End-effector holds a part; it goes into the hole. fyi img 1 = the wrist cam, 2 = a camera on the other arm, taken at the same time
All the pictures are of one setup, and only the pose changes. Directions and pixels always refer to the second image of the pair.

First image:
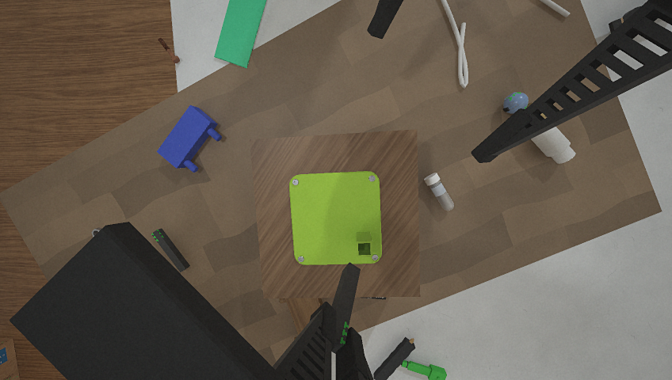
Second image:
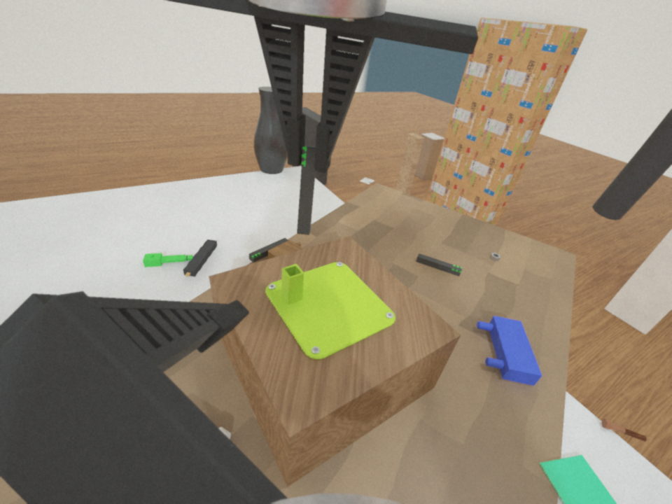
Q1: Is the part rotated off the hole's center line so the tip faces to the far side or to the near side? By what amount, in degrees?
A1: 15.1 deg to the near side
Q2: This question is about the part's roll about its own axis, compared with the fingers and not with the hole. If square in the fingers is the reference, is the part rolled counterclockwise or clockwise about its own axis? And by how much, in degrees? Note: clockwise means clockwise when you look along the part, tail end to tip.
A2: 11.2 deg counterclockwise
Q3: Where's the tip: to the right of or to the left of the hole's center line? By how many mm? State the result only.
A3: 5.5 mm right
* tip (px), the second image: [303, 232]
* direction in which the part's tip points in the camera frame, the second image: [-0.11, 0.93, 0.36]

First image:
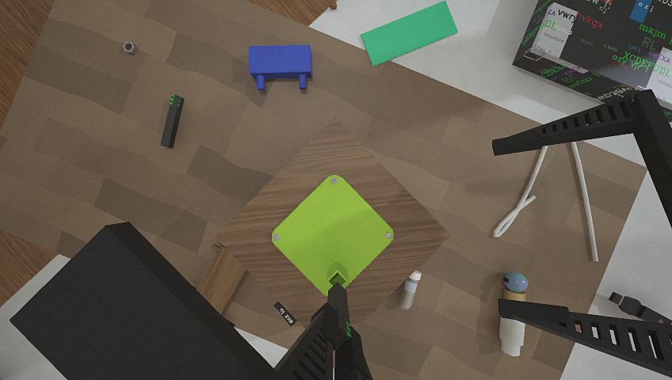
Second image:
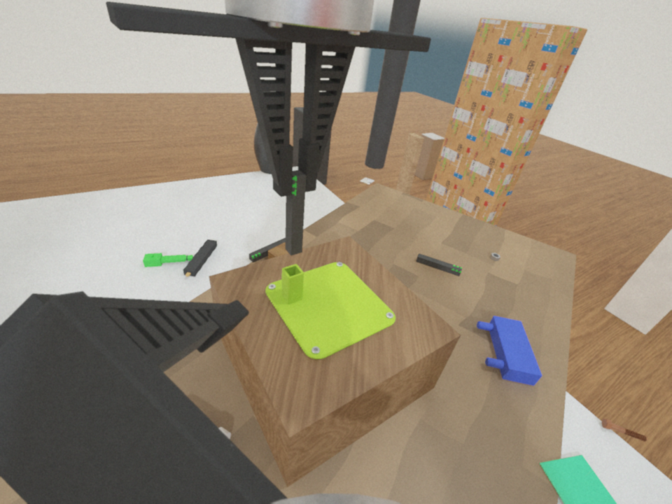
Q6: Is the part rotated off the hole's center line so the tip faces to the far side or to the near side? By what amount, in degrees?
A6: 0.0 deg
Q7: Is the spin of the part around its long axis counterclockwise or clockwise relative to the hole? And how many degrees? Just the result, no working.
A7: 0.0 deg
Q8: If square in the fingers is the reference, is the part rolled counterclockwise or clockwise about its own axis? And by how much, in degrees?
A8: 0.0 deg
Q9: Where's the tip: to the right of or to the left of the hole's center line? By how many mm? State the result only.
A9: 0.0 mm
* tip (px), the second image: [293, 251]
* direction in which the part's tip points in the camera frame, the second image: [-0.10, 0.80, 0.59]

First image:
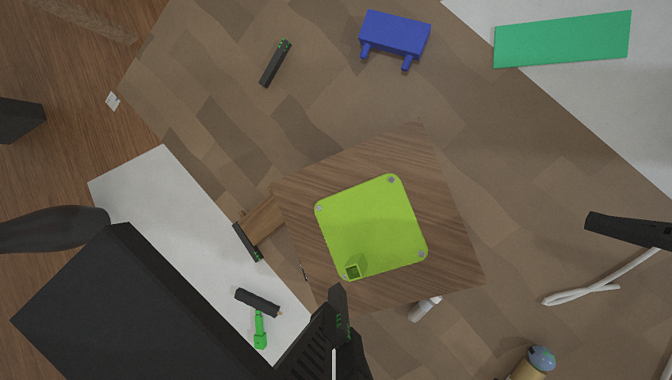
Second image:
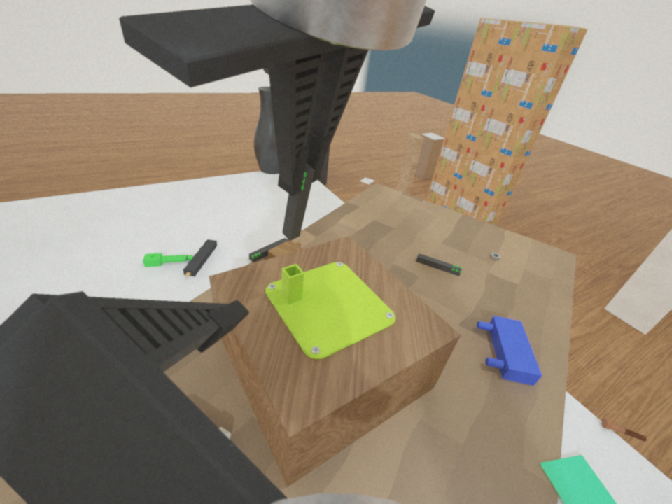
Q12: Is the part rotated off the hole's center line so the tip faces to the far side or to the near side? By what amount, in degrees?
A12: 14.9 deg to the far side
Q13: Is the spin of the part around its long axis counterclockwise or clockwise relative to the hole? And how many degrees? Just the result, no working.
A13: 11.1 deg counterclockwise
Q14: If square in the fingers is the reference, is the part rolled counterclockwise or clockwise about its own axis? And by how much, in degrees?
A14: 11.7 deg clockwise
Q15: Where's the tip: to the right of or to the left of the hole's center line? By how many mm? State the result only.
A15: 1.9 mm left
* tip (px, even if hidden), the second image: [290, 235]
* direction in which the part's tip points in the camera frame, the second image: [-0.23, 0.61, 0.75]
